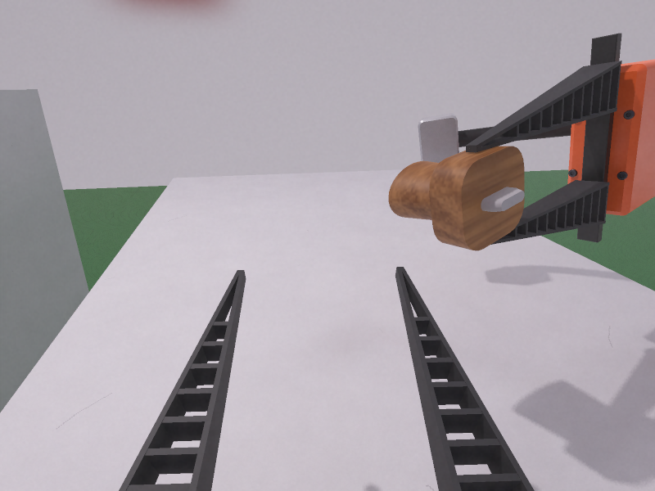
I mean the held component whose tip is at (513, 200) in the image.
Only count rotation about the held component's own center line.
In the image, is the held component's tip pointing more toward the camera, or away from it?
Toward

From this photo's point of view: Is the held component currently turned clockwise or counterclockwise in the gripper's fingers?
Counterclockwise

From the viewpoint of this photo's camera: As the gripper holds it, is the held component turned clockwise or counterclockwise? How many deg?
Counterclockwise, 3°
